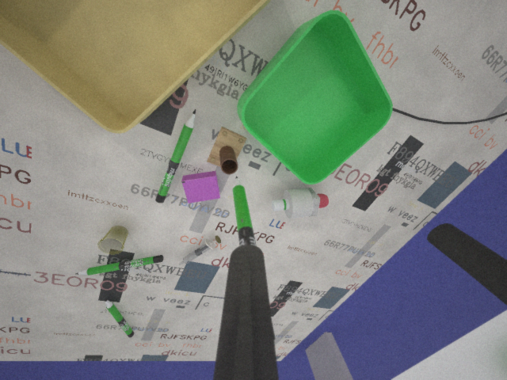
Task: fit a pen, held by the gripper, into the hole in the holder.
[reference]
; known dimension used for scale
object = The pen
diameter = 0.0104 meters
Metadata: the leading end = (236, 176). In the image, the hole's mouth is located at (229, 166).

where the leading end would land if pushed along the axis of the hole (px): (233, 165)
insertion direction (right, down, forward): [-0.16, -0.49, 0.86]
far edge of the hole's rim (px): (231, 173)
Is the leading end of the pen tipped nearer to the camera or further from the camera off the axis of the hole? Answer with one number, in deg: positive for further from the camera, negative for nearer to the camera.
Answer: -9
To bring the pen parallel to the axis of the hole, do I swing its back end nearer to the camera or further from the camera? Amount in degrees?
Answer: nearer, 9 deg
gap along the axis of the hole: 24 mm
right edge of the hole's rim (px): (236, 165)
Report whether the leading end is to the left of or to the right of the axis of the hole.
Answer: right
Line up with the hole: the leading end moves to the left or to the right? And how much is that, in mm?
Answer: left, 5 mm
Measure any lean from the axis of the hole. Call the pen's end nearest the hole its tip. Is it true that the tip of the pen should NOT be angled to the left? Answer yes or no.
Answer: no
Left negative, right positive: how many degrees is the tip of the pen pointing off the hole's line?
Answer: 2°
